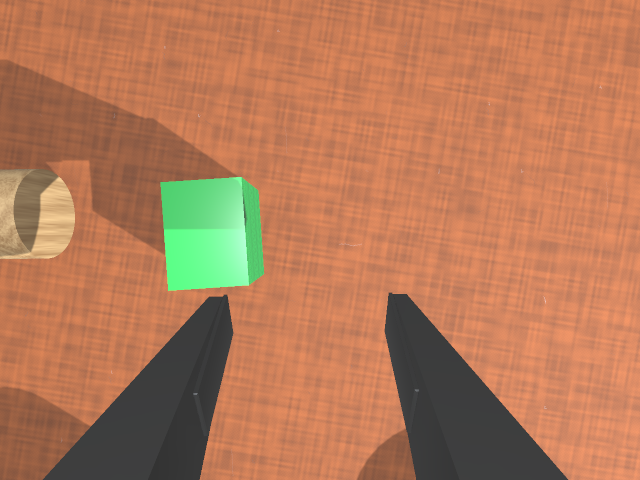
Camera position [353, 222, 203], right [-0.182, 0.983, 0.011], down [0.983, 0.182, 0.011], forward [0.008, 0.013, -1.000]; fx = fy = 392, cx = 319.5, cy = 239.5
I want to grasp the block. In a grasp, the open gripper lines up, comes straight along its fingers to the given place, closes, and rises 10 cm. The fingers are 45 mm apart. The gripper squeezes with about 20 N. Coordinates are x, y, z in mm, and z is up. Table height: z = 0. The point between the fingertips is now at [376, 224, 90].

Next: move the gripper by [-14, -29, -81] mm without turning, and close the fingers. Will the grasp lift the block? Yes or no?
No
